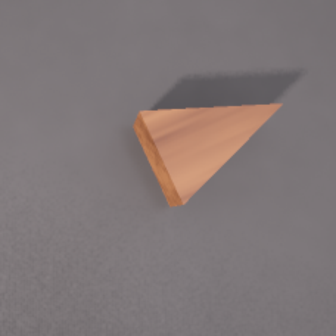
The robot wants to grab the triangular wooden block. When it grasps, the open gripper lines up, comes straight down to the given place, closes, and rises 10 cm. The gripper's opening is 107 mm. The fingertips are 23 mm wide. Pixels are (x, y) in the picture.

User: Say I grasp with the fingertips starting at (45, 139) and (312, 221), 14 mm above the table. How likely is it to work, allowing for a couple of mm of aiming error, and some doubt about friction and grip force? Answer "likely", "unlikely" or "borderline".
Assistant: borderline
